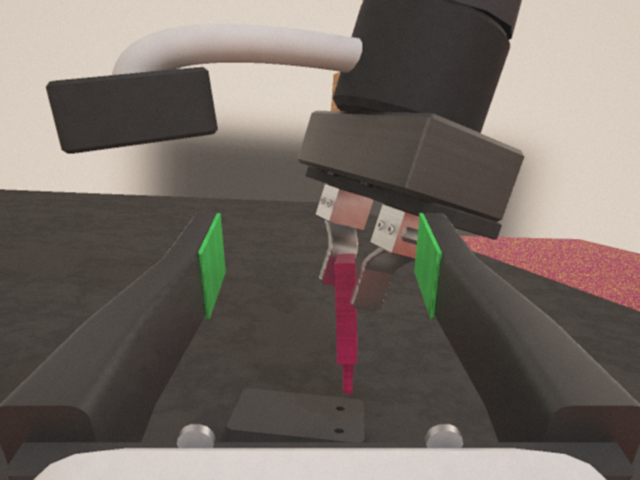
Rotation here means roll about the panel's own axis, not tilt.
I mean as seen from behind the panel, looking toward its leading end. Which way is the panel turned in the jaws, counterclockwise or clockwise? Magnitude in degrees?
27.3 degrees clockwise
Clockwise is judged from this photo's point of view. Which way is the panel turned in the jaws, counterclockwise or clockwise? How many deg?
27.3 degrees clockwise
